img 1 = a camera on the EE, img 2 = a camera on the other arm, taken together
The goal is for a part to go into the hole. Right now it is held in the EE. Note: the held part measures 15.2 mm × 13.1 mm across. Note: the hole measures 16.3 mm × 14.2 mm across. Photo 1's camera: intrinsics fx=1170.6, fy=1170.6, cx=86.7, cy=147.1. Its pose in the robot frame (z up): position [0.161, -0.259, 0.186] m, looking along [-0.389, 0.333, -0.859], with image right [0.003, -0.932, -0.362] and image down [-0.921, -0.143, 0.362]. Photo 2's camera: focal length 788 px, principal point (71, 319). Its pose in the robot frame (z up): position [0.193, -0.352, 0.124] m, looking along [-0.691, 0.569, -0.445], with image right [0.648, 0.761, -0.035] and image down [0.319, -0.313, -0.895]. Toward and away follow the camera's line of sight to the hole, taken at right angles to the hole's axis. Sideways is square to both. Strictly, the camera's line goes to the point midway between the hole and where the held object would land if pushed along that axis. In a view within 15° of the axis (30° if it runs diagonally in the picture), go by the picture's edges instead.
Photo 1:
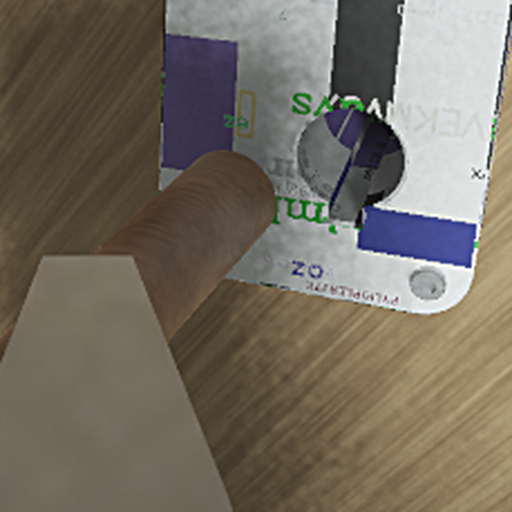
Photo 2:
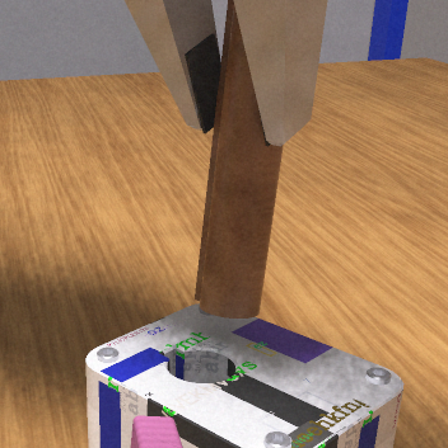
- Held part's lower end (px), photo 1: (230, 195)
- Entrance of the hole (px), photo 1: (349, 160)
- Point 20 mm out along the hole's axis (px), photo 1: (320, 223)
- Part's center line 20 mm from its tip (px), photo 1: (164, 262)
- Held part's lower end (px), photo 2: (229, 308)
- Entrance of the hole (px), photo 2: (201, 364)
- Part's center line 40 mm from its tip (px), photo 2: (253, 122)
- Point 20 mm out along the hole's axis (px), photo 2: (205, 277)
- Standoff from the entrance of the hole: 6.6 mm
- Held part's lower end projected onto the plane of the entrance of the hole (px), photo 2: (227, 335)
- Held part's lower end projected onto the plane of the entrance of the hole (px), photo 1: (242, 176)
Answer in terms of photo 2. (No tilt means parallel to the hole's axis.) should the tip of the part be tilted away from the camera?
yes
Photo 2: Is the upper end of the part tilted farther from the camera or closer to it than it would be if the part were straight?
farther
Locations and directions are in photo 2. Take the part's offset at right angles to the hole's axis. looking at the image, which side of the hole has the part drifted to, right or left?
right
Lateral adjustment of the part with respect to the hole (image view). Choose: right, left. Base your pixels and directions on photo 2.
Left
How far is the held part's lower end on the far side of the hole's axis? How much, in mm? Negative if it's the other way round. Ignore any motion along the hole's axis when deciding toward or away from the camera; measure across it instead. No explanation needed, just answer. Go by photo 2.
14.0
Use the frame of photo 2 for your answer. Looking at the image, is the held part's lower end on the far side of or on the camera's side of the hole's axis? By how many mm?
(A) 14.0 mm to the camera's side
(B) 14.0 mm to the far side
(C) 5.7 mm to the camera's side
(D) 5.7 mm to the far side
B
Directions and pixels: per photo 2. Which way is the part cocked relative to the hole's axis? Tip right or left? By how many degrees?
Left, 4 degrees
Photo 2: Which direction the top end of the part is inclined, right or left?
It is inclined to the right.
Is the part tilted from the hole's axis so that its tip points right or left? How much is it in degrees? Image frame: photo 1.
Right, 7 degrees
